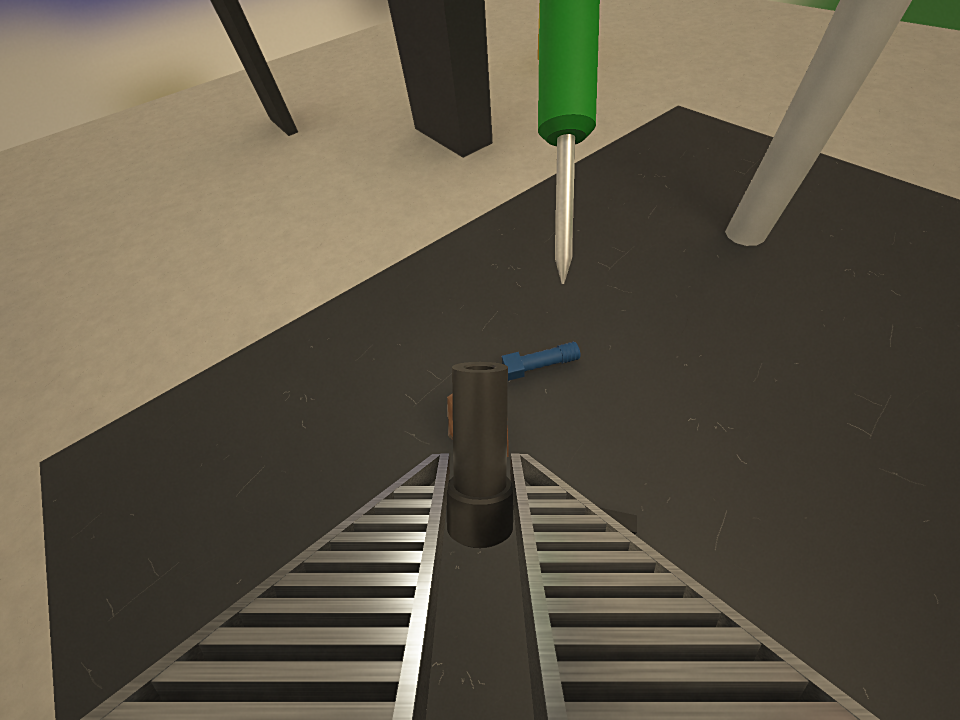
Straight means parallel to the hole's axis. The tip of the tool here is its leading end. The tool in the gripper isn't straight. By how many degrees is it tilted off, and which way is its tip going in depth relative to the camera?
3°, tip toward the camera

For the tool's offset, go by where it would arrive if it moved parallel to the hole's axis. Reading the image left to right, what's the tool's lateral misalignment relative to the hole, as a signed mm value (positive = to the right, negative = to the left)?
+17.1 mm

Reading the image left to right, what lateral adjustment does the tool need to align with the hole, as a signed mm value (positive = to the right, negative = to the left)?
-17.1 mm

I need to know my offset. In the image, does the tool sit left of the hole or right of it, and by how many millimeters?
Right of it, 17.1 mm

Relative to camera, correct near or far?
Near

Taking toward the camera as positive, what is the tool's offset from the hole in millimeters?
-23.8 mm

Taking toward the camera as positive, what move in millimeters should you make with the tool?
23.8 mm
